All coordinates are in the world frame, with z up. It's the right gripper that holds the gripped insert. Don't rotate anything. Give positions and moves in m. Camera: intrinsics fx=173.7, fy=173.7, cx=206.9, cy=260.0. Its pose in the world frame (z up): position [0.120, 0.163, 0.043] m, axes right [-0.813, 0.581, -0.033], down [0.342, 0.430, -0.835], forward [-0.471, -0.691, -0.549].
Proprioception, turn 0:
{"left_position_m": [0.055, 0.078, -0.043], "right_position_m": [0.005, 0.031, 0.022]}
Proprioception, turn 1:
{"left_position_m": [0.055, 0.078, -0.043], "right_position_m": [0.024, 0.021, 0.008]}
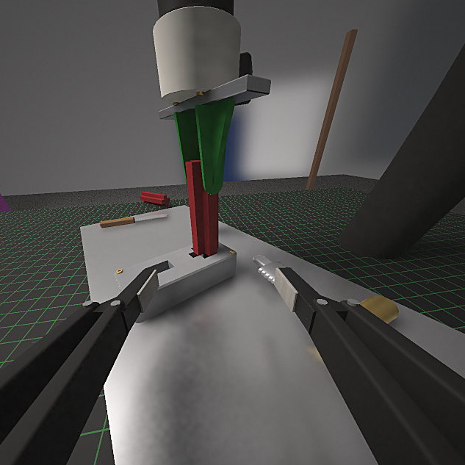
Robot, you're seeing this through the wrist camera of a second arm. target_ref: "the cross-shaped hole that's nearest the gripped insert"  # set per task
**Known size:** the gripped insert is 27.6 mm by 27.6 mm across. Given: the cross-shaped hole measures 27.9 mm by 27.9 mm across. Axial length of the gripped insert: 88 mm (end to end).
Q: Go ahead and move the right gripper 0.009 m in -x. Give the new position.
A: [0.015, 0.021, 0.008]
